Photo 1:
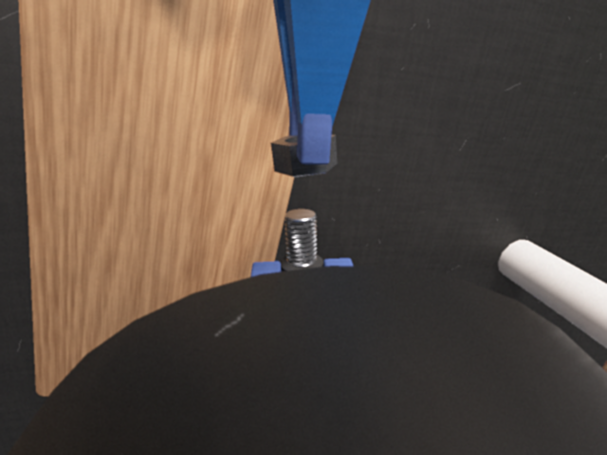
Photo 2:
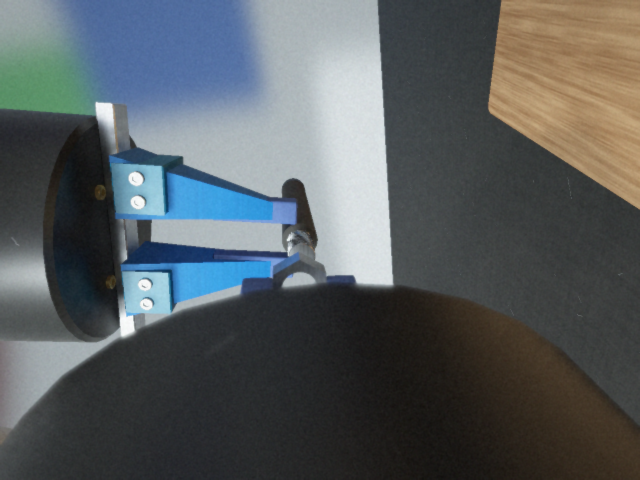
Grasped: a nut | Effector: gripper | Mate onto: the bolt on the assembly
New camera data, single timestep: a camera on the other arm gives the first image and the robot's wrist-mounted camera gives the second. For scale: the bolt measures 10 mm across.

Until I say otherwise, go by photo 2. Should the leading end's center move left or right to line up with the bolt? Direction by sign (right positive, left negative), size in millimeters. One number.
+1.9
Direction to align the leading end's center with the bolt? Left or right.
right
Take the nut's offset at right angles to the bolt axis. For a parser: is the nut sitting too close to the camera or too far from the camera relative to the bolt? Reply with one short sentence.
It is too far from the camera.
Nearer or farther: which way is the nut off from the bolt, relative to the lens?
Farther
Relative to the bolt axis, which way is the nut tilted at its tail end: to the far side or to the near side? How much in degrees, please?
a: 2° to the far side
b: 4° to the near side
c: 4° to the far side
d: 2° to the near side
b
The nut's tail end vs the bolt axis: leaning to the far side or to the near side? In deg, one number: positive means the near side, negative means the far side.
+4
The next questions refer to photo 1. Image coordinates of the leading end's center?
(306, 168)
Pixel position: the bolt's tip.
(300, 214)
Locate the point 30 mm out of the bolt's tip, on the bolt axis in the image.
(298, 113)
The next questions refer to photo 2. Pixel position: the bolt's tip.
(302, 256)
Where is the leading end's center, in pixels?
(298, 278)
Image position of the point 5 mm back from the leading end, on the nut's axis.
(299, 284)
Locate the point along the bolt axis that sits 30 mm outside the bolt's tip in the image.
(307, 296)
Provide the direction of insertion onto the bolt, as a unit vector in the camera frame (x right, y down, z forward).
[-0.10, -0.34, 0.94]
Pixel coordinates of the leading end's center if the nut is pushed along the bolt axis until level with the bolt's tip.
(297, 261)
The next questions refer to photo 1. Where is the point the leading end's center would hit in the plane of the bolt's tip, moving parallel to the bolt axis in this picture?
(306, 215)
